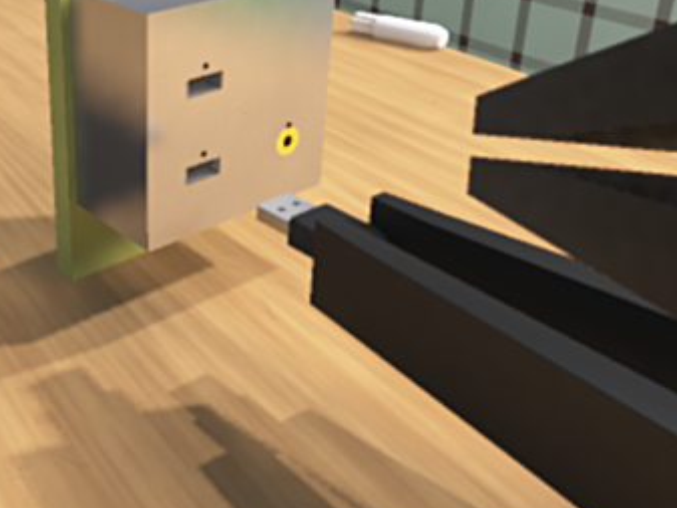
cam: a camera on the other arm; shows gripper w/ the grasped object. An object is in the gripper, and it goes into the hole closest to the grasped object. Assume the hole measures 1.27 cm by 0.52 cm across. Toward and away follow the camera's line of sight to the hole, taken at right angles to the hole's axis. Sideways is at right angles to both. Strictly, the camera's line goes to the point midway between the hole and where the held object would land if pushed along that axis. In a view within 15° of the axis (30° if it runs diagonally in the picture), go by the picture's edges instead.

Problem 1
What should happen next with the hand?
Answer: It's lined up and straight, so slide it straight in.

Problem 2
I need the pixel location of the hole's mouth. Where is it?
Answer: [203, 170]

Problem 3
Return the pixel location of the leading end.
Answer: [272, 205]

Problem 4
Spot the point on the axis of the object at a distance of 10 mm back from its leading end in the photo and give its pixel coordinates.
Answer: [300, 220]

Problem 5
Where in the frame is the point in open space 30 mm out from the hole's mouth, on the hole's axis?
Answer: [278, 210]

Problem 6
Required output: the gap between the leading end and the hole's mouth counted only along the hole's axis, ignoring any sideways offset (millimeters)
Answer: 27.6 mm

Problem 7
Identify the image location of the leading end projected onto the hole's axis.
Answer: [272, 206]

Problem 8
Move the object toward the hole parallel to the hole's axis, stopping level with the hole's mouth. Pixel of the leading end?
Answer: [203, 169]
